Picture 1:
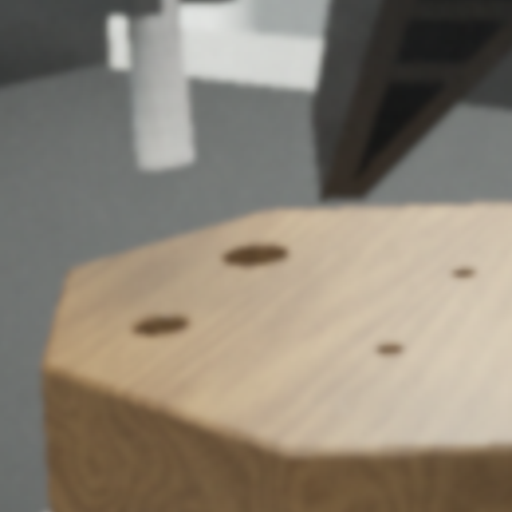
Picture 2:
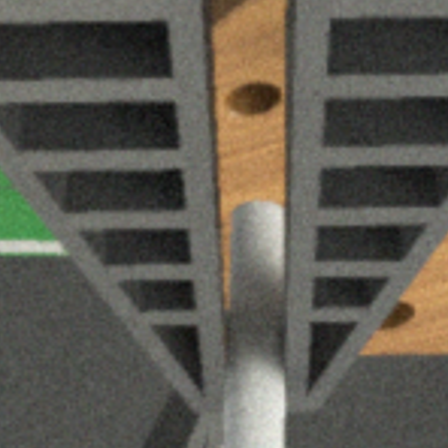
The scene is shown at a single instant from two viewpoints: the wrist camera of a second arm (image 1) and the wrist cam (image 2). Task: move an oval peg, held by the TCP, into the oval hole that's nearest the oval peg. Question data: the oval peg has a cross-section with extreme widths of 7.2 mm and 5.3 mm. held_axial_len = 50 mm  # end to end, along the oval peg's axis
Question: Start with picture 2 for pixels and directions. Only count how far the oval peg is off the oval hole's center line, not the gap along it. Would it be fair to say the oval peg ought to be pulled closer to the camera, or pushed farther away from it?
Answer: pulled
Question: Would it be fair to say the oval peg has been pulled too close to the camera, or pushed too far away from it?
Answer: pushed
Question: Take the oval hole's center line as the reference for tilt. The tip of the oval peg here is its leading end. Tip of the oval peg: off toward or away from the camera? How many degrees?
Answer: Away, 3°
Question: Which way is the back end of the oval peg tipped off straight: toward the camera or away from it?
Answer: The back end is tipped toward the camera.
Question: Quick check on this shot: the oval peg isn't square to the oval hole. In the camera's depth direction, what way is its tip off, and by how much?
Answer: Away from the camera, 3°
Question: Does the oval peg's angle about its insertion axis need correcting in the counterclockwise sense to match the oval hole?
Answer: Yes.
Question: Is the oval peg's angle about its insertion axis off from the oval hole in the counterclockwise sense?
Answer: No.
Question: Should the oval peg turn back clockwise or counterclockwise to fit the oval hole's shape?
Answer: counterclockwise
